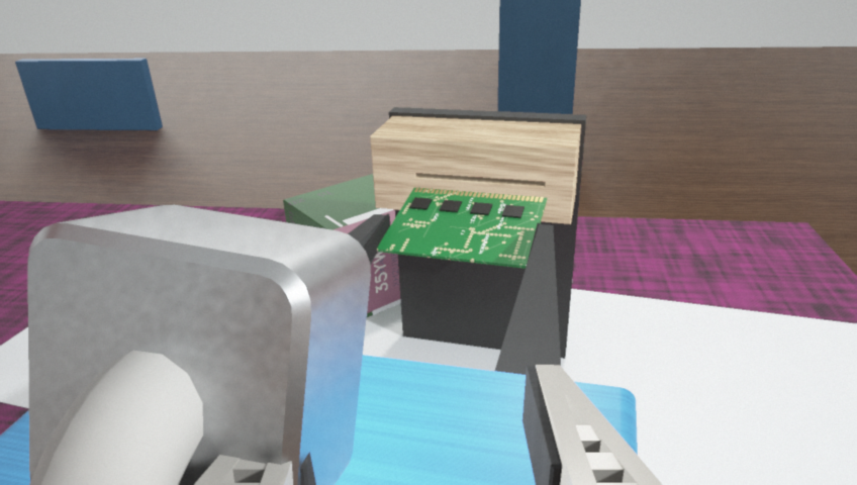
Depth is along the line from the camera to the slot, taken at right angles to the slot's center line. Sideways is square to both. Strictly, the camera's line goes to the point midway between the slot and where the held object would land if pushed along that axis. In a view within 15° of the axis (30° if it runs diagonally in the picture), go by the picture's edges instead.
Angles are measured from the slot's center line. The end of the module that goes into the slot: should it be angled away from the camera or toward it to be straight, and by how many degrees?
Away from the camera, 10°
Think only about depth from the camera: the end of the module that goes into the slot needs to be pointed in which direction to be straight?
Away from the camera
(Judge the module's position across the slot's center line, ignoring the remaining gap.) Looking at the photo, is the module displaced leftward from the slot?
No
